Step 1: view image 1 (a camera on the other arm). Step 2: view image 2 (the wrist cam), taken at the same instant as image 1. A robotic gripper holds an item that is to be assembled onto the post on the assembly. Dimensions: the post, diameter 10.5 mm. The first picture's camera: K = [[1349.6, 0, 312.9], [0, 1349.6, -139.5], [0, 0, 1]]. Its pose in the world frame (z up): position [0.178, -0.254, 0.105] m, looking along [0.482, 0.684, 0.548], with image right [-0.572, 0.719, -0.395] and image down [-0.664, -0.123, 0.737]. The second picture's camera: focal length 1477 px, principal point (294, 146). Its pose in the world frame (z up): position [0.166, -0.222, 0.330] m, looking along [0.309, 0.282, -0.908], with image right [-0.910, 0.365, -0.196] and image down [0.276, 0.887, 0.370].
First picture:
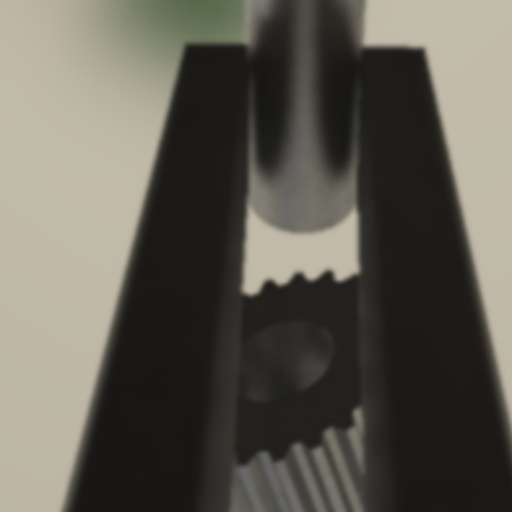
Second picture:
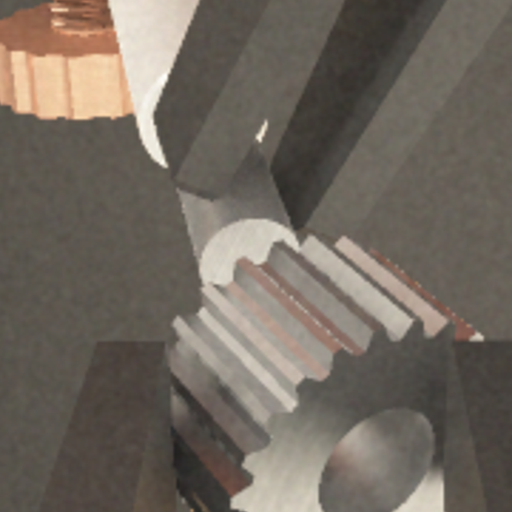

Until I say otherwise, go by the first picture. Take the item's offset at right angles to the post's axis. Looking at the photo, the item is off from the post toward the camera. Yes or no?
Yes
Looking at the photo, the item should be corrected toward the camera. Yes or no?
No
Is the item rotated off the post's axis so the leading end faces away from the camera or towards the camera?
away
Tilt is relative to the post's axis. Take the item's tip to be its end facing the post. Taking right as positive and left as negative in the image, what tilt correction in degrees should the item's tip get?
17°
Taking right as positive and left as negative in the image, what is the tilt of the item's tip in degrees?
-17°
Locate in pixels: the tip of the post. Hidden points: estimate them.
(302, 193)
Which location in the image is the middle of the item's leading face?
(281, 359)
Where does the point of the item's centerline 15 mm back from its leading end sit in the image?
(322, 468)
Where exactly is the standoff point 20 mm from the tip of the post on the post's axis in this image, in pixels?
(300, 337)
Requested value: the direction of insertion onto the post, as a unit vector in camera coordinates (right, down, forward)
[0.02, -0.86, -0.50]
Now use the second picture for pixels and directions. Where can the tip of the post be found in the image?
(251, 263)
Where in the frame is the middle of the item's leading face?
(281, 371)
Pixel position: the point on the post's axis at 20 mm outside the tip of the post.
(288, 379)
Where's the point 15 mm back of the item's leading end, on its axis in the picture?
(376, 467)
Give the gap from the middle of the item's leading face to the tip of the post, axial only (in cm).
2.2 cm
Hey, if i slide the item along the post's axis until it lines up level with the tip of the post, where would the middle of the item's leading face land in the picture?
(240, 246)
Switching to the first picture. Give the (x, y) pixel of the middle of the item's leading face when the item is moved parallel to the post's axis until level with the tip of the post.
(282, 203)
